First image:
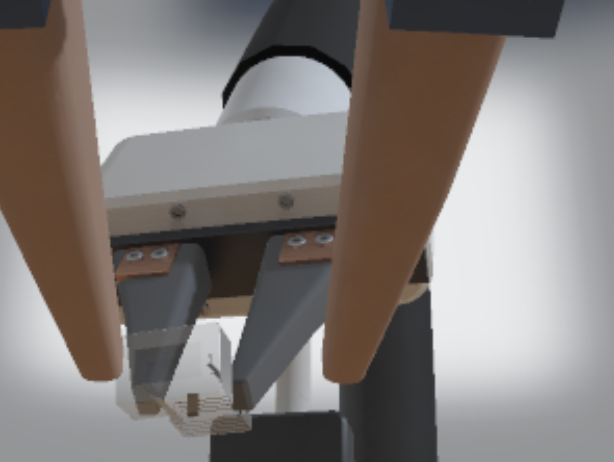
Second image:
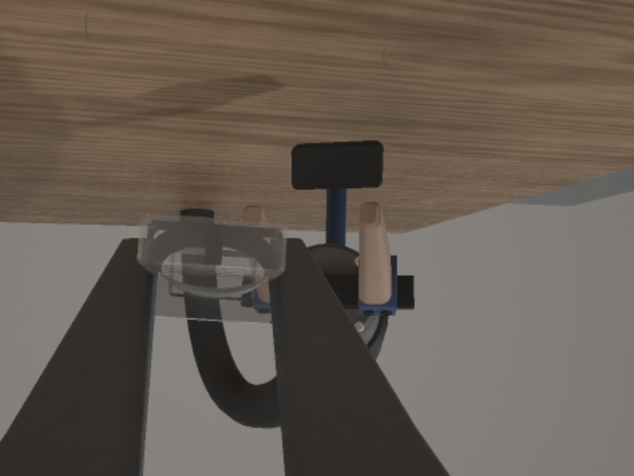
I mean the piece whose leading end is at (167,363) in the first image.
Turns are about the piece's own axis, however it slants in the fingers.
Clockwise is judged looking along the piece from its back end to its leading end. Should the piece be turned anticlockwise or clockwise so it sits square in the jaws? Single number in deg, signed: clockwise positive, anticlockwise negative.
-4
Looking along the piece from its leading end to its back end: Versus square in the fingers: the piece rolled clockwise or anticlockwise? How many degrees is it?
4 deg anticlockwise
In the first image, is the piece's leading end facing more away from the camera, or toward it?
Toward
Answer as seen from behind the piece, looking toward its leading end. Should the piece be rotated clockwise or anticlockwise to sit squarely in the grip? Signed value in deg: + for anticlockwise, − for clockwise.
4
